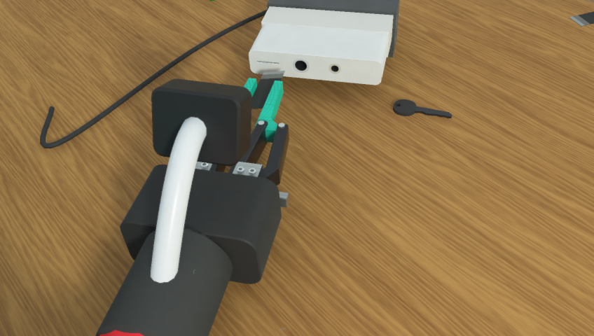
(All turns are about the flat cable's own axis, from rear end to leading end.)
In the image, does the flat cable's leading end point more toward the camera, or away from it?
Away
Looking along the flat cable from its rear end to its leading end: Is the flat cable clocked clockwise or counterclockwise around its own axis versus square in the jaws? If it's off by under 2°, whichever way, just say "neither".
Counterclockwise
